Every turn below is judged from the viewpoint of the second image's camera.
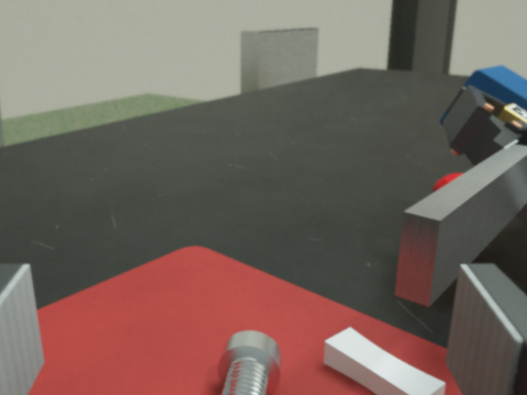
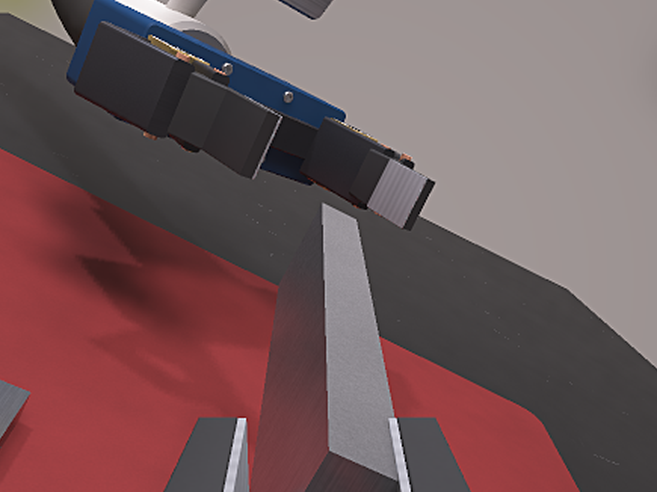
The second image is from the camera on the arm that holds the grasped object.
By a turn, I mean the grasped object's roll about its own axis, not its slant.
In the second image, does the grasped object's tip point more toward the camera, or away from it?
away
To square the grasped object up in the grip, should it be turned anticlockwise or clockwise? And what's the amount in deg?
27.1 degrees anticlockwise
